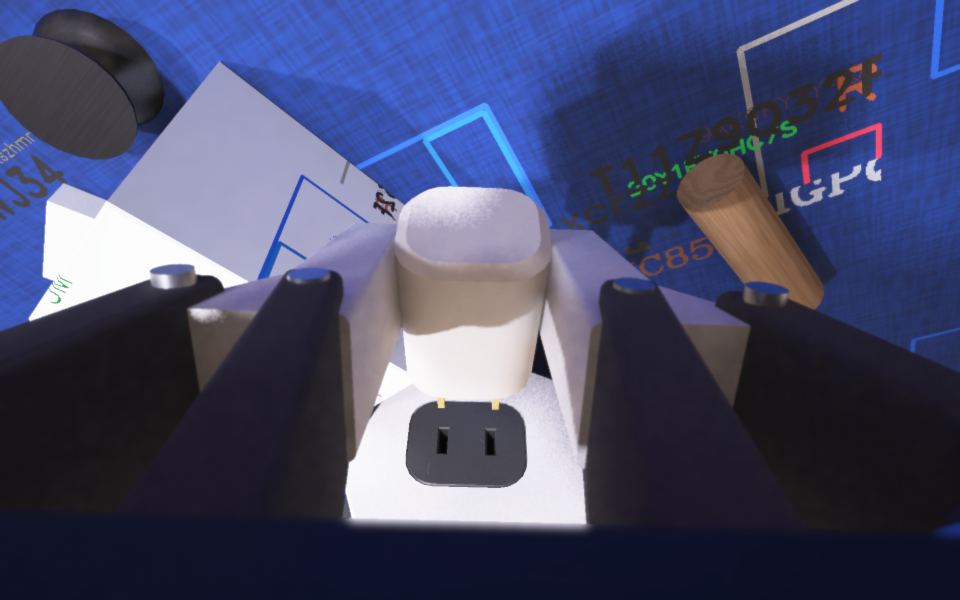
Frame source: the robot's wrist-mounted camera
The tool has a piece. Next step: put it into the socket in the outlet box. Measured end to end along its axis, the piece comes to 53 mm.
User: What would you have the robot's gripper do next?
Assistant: It's lined up and straight, so guide it straight in.
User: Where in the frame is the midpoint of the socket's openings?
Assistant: (467, 441)
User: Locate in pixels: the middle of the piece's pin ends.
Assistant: (468, 398)
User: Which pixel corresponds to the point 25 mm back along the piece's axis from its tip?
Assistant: (470, 330)
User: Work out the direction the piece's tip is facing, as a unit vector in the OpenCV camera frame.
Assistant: [-0.03, 0.69, 0.73]
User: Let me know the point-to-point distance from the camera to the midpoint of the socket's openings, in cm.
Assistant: 15.0 cm
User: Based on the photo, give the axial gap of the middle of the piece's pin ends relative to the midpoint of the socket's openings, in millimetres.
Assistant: 19.9
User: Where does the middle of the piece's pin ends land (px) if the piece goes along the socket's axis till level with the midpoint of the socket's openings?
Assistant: (467, 440)
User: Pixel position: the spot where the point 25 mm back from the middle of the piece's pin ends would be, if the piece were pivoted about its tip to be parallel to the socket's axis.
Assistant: (470, 330)
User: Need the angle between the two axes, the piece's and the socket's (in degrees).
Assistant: 0.0
